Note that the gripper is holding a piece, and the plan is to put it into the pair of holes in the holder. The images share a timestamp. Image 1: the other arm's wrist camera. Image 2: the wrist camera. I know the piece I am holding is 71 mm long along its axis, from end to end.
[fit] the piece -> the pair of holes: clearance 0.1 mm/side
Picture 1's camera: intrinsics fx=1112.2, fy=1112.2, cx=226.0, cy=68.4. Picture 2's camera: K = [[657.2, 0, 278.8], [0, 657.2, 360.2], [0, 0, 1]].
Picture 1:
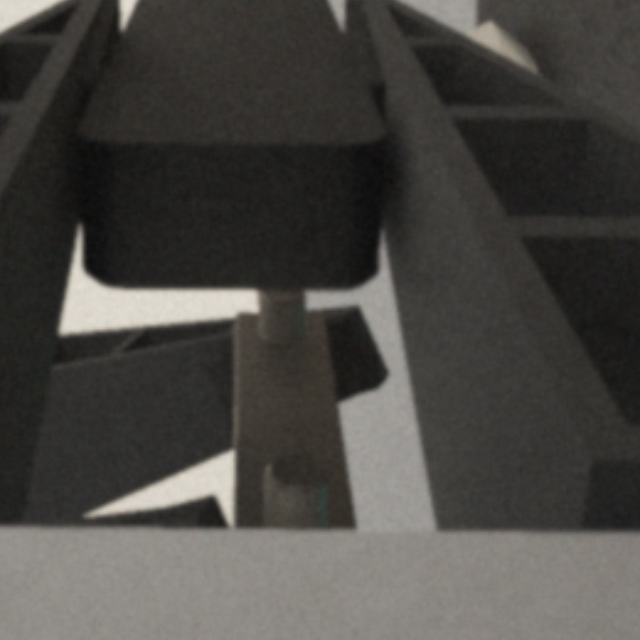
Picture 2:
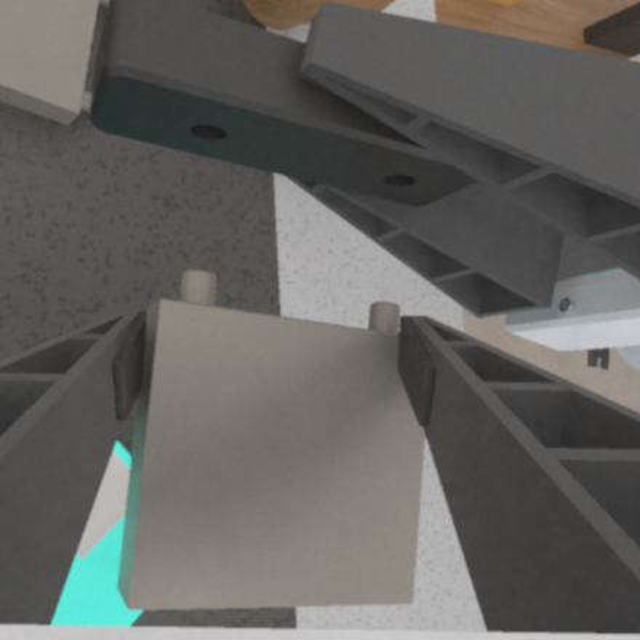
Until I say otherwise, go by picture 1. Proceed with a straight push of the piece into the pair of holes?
No. Move the piece 7.7 mm left and 3.0 mm away from the camera. Then slide it straight in.

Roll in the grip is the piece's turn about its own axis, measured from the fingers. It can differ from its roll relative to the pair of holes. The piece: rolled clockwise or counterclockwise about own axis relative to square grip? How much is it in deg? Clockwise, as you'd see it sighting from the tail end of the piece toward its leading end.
Clockwise, 21 degrees

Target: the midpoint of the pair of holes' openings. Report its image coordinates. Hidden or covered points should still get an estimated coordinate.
[235, 164]

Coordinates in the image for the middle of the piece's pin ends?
[289, 367]

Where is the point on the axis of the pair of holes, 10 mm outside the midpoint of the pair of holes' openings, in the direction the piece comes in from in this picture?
[234, 233]

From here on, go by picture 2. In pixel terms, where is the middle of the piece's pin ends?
[297, 289]

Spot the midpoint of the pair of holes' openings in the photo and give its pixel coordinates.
[309, 157]

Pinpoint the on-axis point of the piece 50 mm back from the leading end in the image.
[278, 505]

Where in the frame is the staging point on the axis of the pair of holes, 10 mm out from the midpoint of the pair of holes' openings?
[305, 201]

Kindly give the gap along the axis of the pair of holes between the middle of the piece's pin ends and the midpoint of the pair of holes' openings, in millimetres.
28.5 mm

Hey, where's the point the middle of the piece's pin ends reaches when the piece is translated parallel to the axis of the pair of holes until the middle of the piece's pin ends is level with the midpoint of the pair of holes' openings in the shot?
[308, 171]

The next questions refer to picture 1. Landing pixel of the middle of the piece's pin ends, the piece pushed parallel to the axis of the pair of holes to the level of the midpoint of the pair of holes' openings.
[293, 172]
